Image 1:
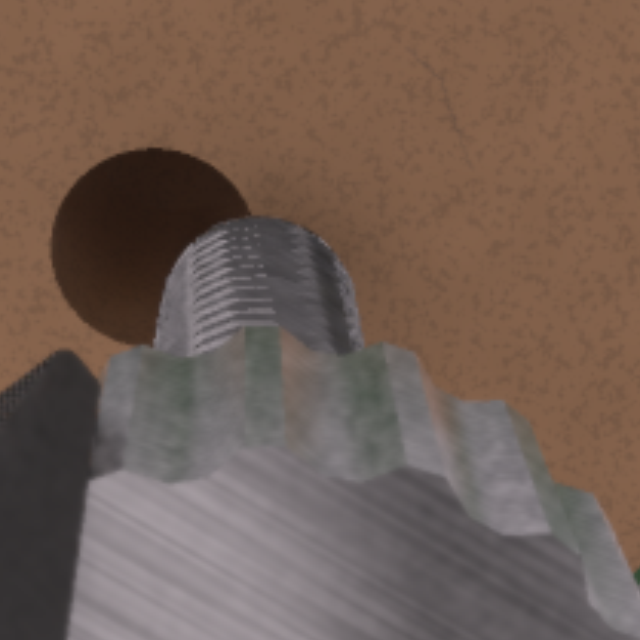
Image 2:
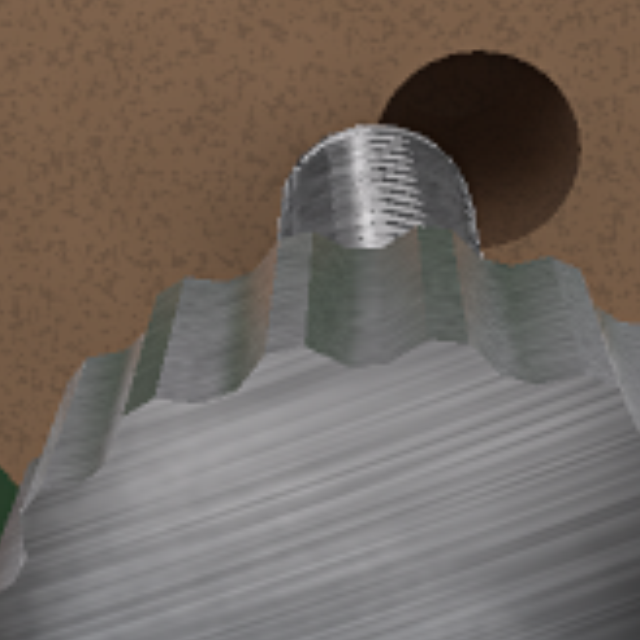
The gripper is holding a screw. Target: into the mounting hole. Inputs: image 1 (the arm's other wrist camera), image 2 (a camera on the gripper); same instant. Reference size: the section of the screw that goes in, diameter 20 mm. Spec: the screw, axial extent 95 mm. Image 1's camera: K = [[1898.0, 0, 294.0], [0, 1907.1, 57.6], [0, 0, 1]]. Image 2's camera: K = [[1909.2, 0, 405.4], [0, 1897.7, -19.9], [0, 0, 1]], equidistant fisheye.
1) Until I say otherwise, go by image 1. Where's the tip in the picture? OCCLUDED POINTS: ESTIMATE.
[258, 305]
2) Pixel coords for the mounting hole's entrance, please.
[154, 249]
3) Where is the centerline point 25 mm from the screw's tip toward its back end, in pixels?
[260, 394]
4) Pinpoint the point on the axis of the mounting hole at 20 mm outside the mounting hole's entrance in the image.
[143, 311]
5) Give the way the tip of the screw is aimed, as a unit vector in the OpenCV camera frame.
[-0.02, -0.19, 0.98]
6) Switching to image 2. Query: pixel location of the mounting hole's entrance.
[477, 151]
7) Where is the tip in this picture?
[376, 213]
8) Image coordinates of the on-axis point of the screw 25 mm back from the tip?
[379, 298]
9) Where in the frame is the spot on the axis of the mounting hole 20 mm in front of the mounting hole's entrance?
[490, 210]
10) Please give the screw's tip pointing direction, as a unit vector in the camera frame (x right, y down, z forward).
[-0.02, -0.19, 0.98]
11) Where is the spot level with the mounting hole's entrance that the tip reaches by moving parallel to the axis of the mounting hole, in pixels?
[376, 203]
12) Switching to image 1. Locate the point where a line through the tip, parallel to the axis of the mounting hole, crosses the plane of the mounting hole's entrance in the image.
[258, 294]
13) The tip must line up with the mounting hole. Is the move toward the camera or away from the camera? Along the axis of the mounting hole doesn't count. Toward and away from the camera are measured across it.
toward
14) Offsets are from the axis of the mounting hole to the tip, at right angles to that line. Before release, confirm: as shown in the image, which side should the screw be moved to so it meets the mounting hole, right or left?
Left
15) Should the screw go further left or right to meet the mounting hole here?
left
